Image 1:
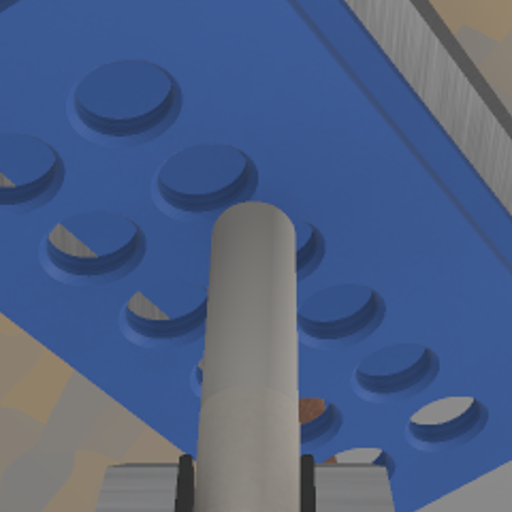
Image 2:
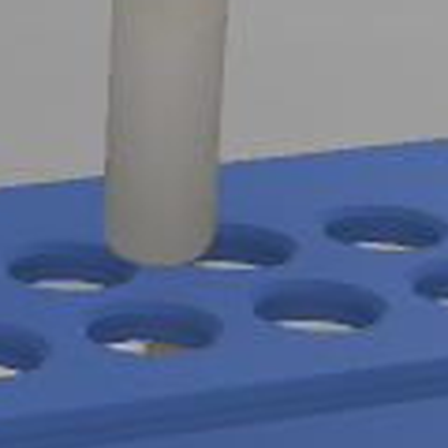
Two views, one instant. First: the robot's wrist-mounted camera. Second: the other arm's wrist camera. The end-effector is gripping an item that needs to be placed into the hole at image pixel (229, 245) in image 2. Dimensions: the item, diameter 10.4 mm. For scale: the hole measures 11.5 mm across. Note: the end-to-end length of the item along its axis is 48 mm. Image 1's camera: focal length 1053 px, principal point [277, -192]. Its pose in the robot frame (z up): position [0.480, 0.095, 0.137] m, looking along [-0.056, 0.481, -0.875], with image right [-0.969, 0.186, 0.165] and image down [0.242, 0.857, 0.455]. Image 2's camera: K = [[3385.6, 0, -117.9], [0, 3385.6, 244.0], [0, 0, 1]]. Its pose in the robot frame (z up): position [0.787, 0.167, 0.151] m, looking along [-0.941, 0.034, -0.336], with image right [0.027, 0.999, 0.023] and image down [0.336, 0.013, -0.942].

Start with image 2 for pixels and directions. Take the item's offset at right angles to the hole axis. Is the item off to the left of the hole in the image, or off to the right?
It's off to the left.

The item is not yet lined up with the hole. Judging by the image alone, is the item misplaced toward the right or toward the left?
Toward the left

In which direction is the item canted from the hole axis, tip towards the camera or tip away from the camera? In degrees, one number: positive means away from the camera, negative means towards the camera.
9

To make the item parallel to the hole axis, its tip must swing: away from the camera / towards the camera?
towards

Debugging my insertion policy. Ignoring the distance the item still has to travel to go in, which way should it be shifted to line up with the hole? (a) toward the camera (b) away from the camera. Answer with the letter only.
b

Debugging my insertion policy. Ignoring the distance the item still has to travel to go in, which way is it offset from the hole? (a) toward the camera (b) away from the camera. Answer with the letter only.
a
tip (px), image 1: [253, 227]
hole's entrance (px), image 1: [275, 254]
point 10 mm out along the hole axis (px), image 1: [289, 322]
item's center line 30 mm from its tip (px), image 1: [247, 472]
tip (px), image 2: [157, 241]
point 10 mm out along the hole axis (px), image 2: [235, 144]
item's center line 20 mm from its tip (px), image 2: [167, 48]
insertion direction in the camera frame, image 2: [-0.02, 0.94, 0.34]
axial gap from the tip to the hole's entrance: 1 mm
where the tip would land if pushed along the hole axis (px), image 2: [156, 250]
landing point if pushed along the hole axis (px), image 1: [252, 221]

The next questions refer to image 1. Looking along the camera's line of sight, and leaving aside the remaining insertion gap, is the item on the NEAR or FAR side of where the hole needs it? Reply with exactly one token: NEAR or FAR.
NEAR
